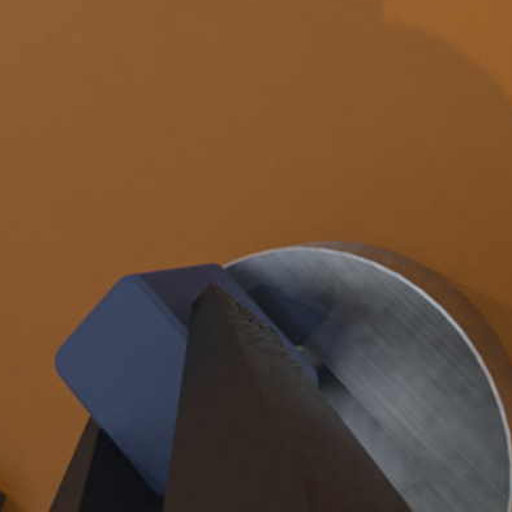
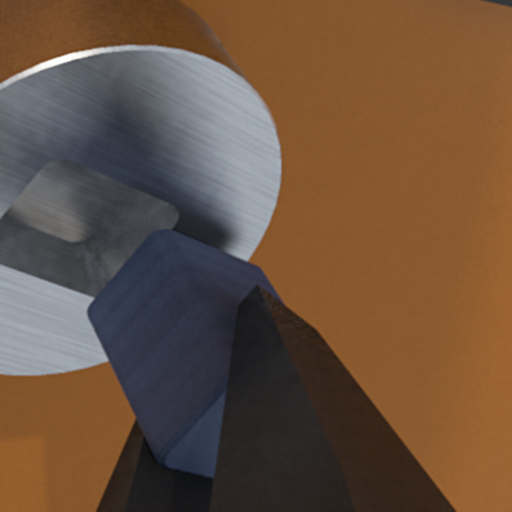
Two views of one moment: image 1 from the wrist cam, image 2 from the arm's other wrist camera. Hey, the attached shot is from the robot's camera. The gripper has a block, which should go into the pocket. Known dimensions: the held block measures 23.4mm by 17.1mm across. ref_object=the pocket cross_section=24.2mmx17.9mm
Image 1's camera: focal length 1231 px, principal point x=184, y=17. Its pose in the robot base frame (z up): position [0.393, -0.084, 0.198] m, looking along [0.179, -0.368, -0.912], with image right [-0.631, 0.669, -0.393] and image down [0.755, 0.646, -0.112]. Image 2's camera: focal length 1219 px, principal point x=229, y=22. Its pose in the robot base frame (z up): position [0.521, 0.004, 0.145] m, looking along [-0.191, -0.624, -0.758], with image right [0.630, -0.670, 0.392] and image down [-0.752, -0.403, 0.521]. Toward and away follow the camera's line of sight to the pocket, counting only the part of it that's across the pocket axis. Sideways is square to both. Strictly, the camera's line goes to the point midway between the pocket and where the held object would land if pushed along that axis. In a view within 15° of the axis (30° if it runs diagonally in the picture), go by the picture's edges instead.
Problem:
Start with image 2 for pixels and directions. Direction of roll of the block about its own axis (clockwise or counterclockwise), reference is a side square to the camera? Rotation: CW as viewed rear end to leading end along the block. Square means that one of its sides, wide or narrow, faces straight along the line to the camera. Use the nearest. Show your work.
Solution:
Across its leading end, its midline runs from x=141, y=328 to x=210, y=248
Square to the camera, that would run from x=127, y=318 to x=223, y=260
So it's rolled about 27° counterclockwise
So: counterclockwise
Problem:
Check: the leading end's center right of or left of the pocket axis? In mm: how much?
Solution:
right, 7.8 mm
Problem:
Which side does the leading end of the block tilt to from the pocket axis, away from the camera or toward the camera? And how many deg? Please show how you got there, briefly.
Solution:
Leading end at x=175, y=288
10 mm back along its center line: x=204, y=340
If it were straight, that would be at x=202, y=340
The difference has a component of 1.0 px away from the camera
At about 4.68 px/mm, that's 1.0 / 4.68 = 0.2 mm
Its rear end leans asin(0.2 / 10) = 1° that way, so its leading end points toward the camera
So: toward, 1°
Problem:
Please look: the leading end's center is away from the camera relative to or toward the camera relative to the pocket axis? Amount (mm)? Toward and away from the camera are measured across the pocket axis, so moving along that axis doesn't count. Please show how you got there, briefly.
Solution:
Image 2: leading end at x=175, y=288, pocket at x=82, y=232
Image 1: leading end at x=230, y=358, pocket at x=317, y=447
Let g be the gap along the axis, d the offset away from image 2's camera, and s the offset to the right in image 2
s ≈ 7.8 mm
In image 2 it looks 12.7 mm out along the axis: 0.71 g + 0.7 d - 0.02 s = 12.7
In image 1 it looks -16.3 mm across the axis (down is positive): -0.94 d - 0.35 s = -16.3
Solving: g = 3.9 mm, d = 14.4 mm
So: away, 14.4 mm
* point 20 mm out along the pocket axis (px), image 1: x=270, y=480
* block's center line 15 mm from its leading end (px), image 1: x=185, y=373
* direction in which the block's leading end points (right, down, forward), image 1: [0.42, 0.12, 0.90]
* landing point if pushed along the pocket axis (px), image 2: x=165, y=270
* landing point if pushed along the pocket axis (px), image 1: x=240, y=354
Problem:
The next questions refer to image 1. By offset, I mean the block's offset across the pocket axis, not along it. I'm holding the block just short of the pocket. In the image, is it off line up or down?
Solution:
up
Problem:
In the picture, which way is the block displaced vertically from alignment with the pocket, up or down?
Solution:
Up
